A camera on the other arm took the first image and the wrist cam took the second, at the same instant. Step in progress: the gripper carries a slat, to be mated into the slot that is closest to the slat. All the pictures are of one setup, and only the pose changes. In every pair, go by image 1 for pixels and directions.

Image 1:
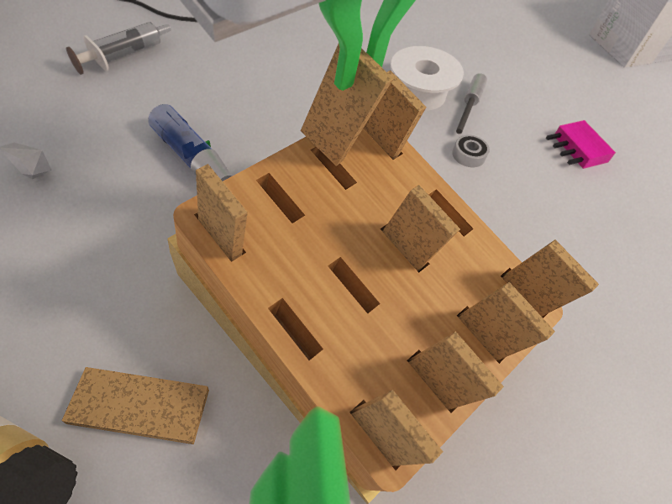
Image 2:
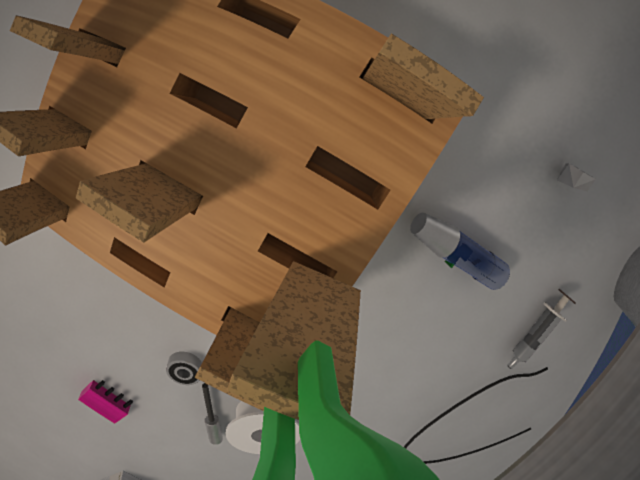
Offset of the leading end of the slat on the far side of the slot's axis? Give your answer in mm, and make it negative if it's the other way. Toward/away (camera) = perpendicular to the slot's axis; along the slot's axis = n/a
6.5

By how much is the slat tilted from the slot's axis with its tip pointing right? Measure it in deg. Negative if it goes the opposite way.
-6

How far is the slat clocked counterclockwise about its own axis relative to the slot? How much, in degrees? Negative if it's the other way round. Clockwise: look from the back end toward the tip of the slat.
8

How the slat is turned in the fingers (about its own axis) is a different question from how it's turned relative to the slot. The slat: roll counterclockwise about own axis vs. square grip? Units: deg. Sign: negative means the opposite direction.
12

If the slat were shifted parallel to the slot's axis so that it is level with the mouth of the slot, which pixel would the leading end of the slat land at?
(320, 149)

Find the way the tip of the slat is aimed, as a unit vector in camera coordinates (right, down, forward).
[-0.32, 0.38, 0.87]

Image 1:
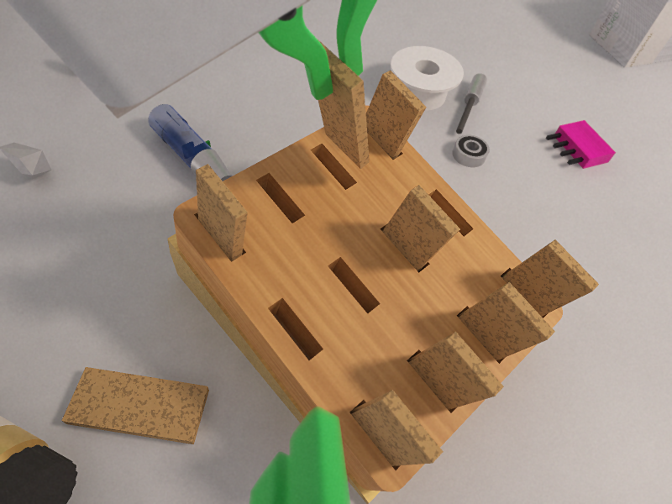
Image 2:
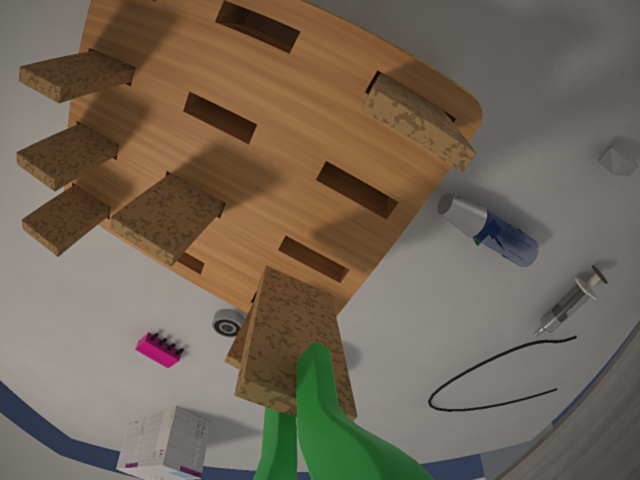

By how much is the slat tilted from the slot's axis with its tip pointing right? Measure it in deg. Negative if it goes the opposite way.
16

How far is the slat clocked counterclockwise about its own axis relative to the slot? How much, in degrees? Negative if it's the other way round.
0

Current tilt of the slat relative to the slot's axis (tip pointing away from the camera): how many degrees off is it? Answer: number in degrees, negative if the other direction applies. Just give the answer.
13

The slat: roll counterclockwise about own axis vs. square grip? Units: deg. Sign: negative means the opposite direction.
7

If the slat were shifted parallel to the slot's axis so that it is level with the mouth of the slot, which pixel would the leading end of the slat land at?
(339, 167)

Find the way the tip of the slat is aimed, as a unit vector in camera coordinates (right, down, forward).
[0.12, 0.30, 0.95]

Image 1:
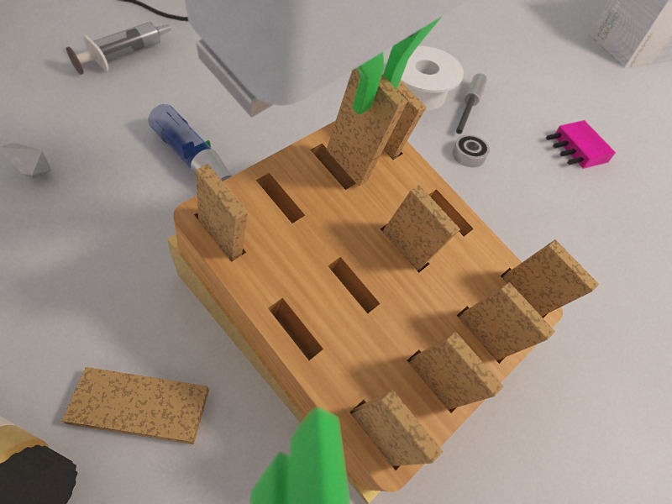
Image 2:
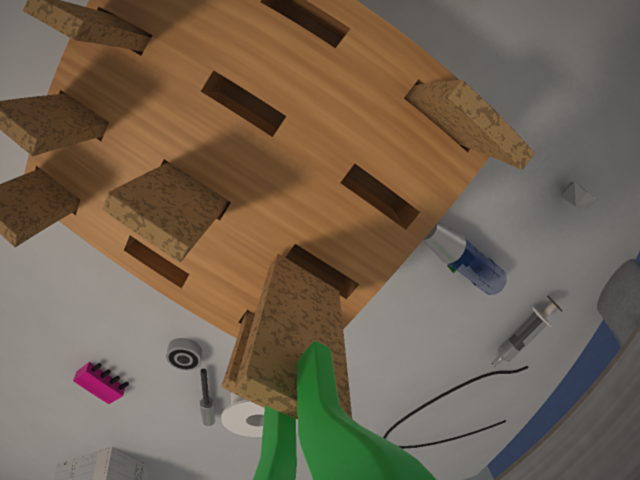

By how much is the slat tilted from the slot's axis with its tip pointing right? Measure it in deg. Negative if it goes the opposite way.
1

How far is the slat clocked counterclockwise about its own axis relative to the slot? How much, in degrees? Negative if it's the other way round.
0

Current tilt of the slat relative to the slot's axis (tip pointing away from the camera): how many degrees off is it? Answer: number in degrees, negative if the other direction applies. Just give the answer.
2

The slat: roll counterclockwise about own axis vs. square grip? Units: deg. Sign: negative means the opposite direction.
0

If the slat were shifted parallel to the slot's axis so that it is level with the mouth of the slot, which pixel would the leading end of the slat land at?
(344, 169)

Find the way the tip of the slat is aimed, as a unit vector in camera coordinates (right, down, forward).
[-0.19, 0.38, 0.90]

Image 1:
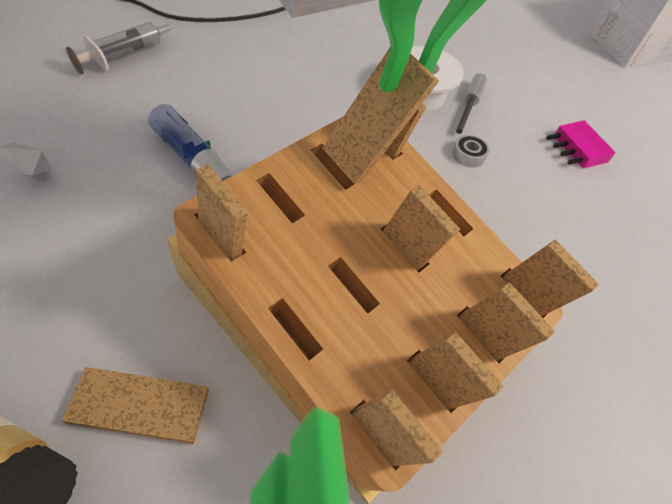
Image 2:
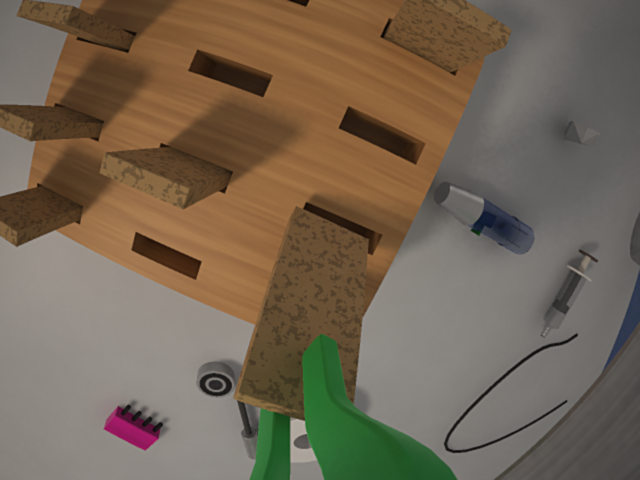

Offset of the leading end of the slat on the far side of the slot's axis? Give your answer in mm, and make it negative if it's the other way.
-2.1

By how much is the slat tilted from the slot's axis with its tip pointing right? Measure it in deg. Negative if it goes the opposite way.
-12

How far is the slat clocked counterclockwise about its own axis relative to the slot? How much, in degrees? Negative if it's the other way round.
-4

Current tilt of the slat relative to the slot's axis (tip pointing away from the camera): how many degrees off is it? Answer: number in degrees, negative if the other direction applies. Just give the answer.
-27

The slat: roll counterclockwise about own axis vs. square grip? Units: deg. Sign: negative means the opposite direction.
9

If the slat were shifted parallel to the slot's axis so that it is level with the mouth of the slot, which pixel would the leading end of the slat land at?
(338, 172)

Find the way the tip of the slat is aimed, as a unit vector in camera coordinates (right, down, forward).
[-0.52, 0.64, 0.56]

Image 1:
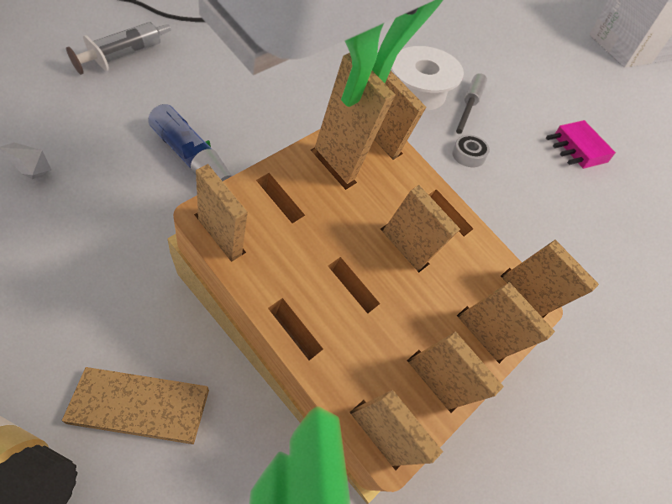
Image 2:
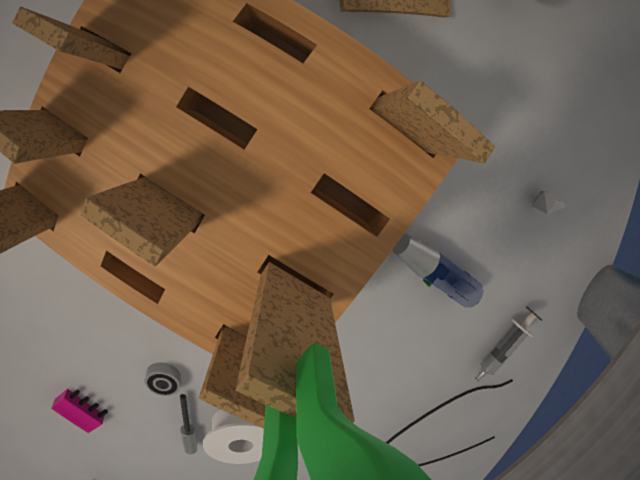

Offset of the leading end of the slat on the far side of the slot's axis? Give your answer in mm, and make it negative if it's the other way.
0.0

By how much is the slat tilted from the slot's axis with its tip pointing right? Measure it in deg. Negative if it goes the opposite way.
0

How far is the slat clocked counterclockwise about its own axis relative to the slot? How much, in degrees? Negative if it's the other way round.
0

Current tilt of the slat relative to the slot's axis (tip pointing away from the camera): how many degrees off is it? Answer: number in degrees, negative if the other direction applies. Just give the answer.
0

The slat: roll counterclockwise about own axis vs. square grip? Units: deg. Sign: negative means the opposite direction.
0

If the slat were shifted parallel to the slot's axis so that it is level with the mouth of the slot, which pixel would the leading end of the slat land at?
(333, 166)

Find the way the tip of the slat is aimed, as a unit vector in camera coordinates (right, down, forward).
[-0.22, 0.41, 0.88]

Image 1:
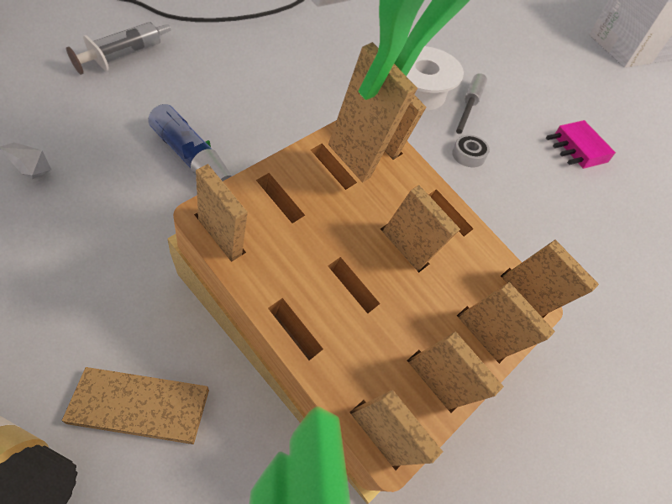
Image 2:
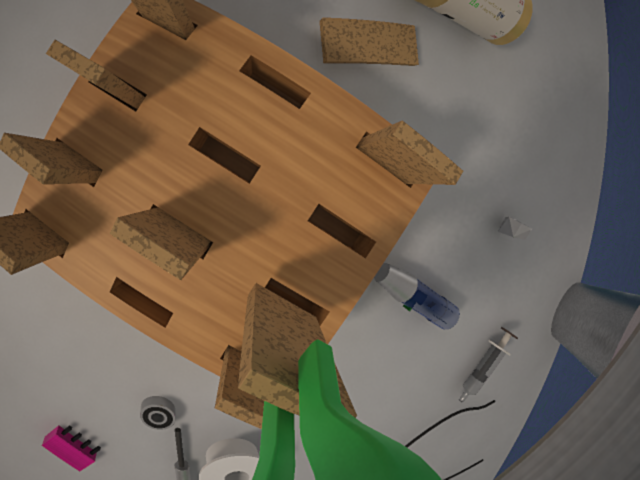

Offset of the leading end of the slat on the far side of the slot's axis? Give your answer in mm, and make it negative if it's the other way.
-3.0

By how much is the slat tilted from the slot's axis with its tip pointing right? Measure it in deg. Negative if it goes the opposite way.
0

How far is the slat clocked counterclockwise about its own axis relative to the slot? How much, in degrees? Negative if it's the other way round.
0

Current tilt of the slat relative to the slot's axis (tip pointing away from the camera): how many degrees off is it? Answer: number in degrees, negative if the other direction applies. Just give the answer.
0

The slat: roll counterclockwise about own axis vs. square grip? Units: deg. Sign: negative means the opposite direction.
0

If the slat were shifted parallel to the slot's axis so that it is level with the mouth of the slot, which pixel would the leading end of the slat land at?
(342, 175)

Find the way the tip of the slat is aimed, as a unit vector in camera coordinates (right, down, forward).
[-0.22, 0.41, 0.88]
